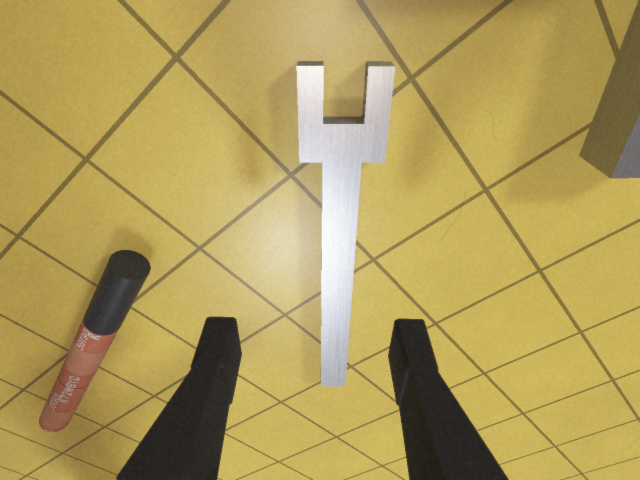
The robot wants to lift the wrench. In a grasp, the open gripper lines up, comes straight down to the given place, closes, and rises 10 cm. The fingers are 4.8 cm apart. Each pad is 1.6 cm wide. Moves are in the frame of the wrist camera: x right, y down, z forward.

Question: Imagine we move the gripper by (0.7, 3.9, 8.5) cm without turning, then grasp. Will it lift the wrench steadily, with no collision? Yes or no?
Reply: Yes
